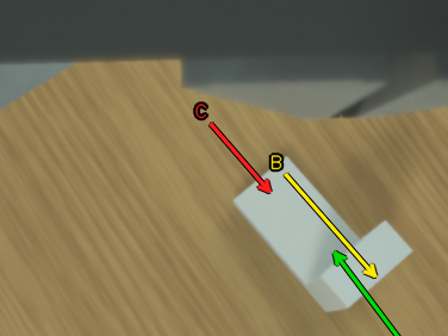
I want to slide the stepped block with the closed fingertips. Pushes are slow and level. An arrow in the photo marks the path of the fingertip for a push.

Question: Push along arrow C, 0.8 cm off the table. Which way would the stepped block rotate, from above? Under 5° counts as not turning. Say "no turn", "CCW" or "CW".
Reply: no turn
